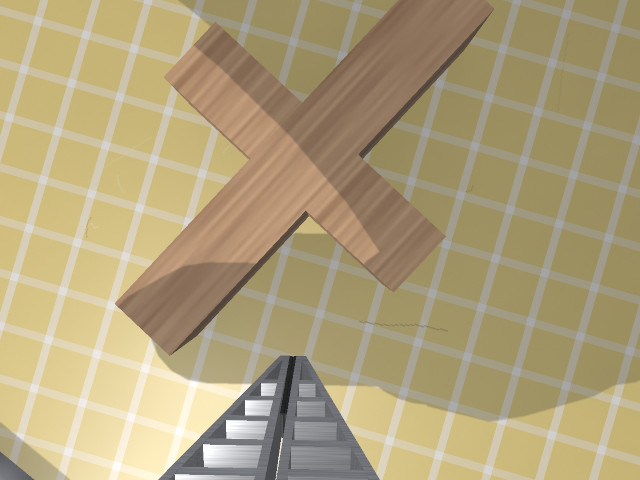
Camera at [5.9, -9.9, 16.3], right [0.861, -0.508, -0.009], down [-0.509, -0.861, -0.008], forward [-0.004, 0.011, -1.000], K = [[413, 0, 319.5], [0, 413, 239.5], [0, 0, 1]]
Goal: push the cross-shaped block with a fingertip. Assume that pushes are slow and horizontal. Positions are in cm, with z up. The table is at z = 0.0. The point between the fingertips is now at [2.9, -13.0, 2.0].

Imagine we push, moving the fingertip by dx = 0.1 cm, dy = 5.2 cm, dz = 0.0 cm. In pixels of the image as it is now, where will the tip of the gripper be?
[220, 233]

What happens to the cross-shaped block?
It slides, and turns clockwise by about 15° (seen from above).

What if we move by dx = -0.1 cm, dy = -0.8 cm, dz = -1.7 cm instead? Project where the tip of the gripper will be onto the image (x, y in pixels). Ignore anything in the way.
[305, 372]

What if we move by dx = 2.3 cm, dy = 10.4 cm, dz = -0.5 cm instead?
[202, 79]

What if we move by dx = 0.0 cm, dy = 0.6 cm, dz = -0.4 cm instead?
[285, 347]

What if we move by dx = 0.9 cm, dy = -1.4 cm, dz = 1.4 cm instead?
[336, 402]

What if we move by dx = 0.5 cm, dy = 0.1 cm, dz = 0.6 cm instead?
[302, 361]
